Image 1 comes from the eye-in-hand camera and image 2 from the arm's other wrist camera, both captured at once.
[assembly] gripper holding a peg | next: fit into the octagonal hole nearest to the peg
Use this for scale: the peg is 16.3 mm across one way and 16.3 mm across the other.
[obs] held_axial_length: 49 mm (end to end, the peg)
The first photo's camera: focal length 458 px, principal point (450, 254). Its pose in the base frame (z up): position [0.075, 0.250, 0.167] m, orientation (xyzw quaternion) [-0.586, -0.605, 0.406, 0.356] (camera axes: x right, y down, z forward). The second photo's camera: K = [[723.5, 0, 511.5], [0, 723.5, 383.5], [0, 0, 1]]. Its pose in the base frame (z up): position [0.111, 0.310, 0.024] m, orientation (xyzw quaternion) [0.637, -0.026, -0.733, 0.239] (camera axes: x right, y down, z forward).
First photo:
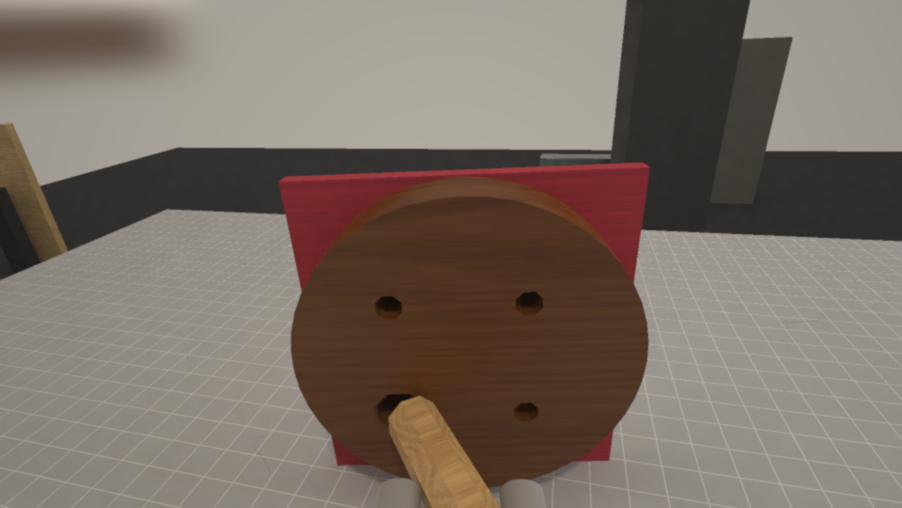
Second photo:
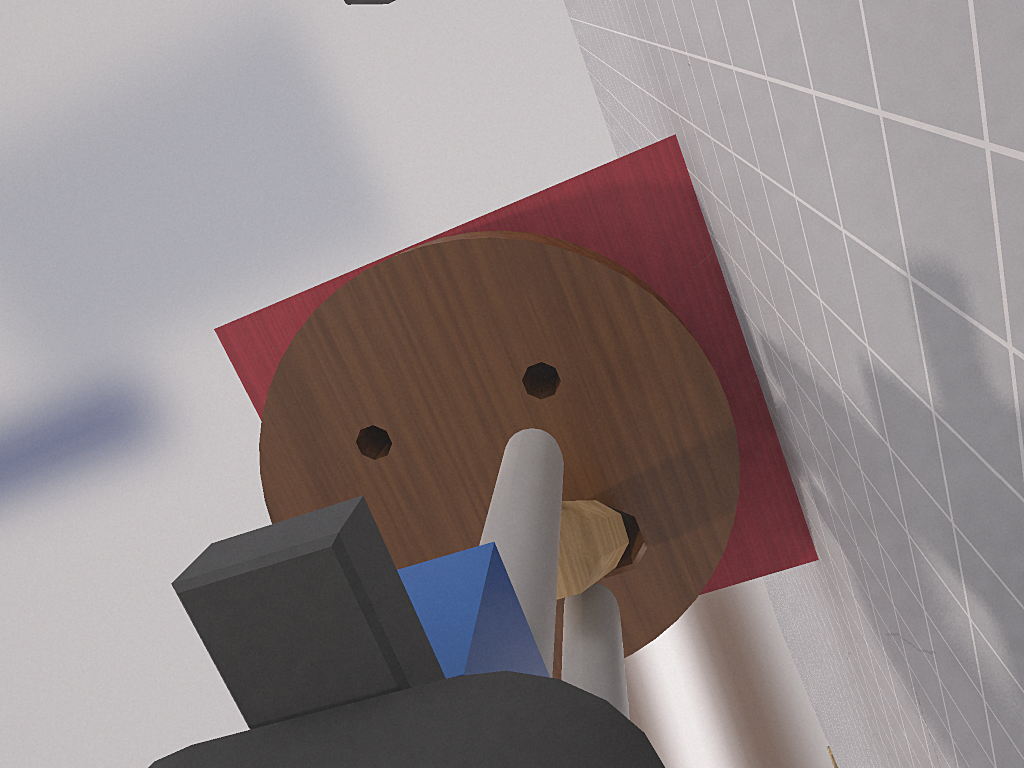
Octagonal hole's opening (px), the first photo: (401, 414)
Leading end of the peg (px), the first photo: (411, 417)
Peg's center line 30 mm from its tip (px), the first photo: (448, 484)
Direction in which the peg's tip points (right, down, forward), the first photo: [-0.43, -0.35, 0.83]
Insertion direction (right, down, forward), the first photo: [0.02, -0.42, 0.91]
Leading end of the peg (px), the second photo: (592, 537)
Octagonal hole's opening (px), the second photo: (607, 541)
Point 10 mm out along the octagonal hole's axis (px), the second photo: (608, 562)
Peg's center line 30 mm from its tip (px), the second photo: (569, 544)
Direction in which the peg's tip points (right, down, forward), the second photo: [0.26, 0.15, 0.95]
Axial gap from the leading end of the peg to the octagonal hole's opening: 4 mm
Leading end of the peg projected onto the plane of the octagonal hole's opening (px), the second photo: (592, 529)
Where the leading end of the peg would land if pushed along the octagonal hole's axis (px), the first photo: (412, 409)
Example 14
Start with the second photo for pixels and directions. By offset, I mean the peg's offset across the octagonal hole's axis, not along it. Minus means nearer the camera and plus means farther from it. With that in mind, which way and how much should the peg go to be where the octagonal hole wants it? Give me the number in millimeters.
+3 mm
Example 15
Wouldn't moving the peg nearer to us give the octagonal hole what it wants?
No
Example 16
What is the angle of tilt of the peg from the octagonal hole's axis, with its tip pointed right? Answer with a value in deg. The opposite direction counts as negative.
8
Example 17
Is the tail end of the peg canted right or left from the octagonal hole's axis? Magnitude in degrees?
Left, 8°
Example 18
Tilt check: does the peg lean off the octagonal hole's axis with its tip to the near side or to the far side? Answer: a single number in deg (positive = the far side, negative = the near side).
25
